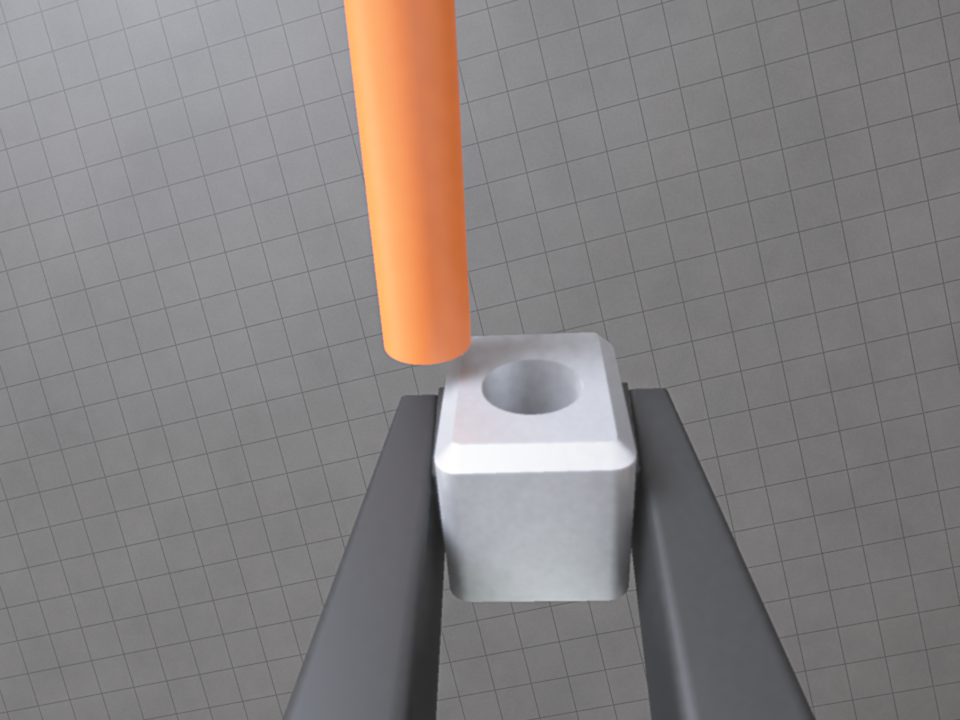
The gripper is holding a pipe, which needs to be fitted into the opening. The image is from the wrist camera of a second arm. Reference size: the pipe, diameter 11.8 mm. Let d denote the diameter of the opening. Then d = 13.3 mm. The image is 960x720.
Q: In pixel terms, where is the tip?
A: (428,342)
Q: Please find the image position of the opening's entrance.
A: (532,385)
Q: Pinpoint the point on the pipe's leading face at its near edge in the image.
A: (427,364)
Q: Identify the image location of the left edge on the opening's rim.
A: (481,389)
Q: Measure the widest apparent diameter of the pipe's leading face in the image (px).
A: 87
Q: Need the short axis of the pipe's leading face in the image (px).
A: 43
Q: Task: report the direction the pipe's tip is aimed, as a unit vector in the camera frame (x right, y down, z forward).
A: [0.04, 0.86, 0.52]
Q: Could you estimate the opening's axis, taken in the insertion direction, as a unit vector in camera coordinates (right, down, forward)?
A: [0.06, 0.86, 0.51]
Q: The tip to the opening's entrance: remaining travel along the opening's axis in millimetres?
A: 4 mm
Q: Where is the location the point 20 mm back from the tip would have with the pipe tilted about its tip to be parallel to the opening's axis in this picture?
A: (412,199)
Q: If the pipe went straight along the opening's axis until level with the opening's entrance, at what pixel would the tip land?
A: (430,366)
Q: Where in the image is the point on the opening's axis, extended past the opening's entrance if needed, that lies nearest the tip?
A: (531,360)
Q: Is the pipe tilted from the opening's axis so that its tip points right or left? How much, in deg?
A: 1° left
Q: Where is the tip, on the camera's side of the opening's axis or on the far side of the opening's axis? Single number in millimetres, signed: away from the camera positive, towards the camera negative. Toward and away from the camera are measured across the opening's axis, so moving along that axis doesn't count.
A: 7
